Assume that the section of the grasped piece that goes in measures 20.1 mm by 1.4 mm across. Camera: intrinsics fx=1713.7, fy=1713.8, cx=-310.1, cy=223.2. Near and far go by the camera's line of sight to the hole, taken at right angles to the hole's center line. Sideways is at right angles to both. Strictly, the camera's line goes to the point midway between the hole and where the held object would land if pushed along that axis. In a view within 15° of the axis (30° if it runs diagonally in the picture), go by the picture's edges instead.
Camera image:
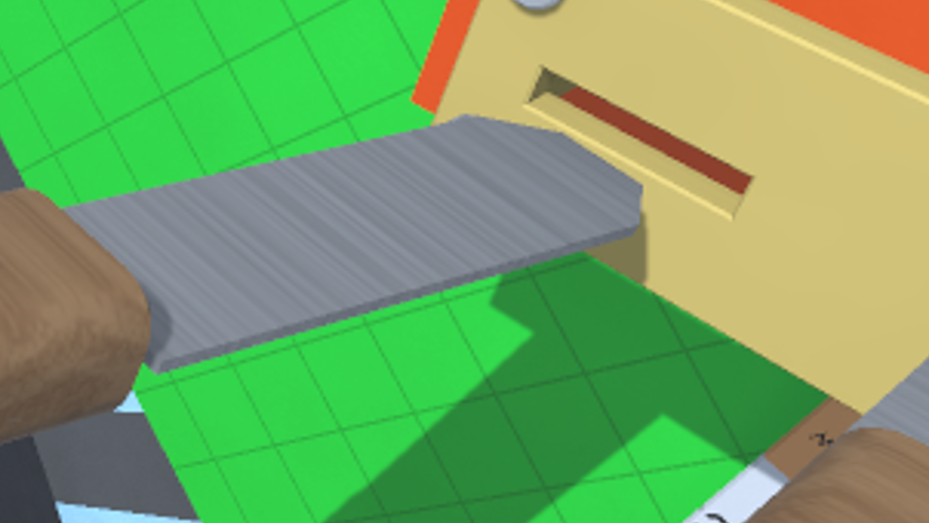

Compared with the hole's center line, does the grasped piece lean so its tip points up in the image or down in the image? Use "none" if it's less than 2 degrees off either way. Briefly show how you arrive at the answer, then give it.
Tip at (600, 161)
50 mm back along its center line: (259, 248)
If it were straight, that would be at (299, 354)
The difference has a component of 110.6 px up in the image
At about 11.45 px/mm, that's 110.6 / 11.45 = 9.7 mm
Its tail end leans asin(9.7 / 50) = 11° that way, so its tip points down in the image
Answer: Down
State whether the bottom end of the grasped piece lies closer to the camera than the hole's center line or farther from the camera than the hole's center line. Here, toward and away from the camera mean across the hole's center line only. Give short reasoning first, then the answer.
Tip at (600, 161), hole at (632, 140)
Gap along the axis ≈ 7.5 mm
Pushed straight in, it lands at (638, 136)
Its miss has a component of 7.4 px closer to the camera
Scale that way ≈ 8.61 px/mm
Offset = 7.4 / 8.61 = 0.9 mm
Answer: Closer
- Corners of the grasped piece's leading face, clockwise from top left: (562, 132), (643, 185), (639, 190), (559, 138)
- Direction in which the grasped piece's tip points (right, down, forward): [0.86, -0.17, 0.47]
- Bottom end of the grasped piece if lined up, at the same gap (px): (594, 165)
